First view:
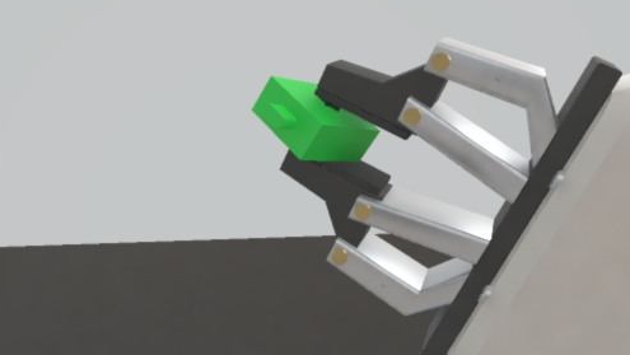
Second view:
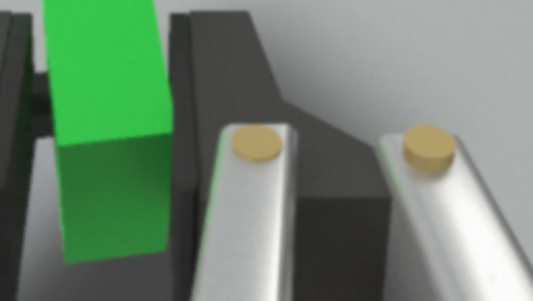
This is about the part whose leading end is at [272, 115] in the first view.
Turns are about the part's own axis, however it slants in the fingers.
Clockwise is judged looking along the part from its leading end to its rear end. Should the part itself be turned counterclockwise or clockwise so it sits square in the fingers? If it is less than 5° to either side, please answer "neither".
Counterclockwise
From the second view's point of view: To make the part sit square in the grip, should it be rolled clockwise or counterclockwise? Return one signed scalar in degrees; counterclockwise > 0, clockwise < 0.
-8
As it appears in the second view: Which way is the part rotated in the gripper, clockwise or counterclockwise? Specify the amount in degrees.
Counterclockwise, 8°
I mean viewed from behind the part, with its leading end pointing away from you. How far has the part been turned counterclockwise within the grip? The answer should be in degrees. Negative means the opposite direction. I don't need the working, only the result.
8
